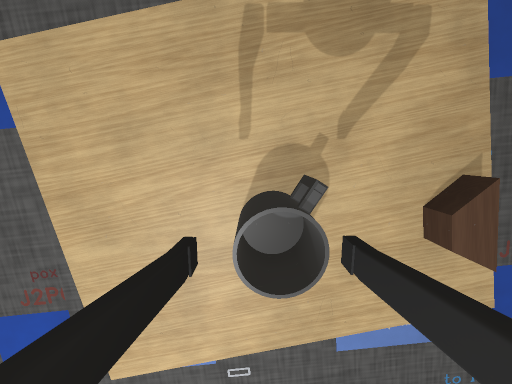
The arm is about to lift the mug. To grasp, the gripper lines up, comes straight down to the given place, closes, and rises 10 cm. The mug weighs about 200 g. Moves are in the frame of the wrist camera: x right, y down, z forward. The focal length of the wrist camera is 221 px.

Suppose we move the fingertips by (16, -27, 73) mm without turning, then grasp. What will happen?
It's held firmly, and lifts cleanly.
